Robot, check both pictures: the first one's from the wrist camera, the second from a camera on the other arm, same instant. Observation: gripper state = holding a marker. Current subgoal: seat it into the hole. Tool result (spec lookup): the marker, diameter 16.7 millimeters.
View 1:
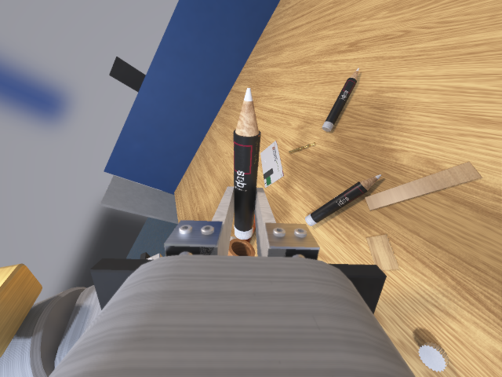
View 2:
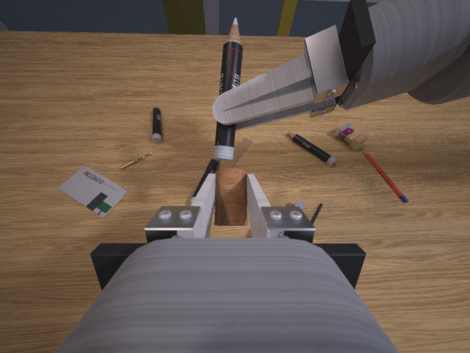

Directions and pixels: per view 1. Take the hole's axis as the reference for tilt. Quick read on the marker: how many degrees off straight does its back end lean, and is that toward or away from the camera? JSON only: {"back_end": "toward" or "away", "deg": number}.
{"back_end": "toward", "deg": 17}

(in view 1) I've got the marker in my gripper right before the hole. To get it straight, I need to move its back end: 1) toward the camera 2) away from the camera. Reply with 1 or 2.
2

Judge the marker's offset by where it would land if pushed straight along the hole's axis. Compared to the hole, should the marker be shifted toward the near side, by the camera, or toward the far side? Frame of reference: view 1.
Toward the near side, 5.7 mm.

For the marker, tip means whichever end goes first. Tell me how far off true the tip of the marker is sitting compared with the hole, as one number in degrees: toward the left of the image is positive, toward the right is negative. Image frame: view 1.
-14°

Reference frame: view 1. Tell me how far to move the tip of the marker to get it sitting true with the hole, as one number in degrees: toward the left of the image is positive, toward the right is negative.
14°
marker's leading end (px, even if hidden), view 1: [243, 232]
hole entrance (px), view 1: [241, 248]
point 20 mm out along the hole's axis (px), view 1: [249, 231]
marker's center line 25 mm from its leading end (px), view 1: [244, 212]
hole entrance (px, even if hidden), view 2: [231, 173]
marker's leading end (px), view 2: [223, 159]
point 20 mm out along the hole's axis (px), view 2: [231, 151]
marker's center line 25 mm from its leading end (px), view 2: [225, 130]
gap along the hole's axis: 12.3 mm
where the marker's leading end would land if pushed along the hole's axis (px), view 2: [222, 173]
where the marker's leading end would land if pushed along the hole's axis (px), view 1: [239, 242]
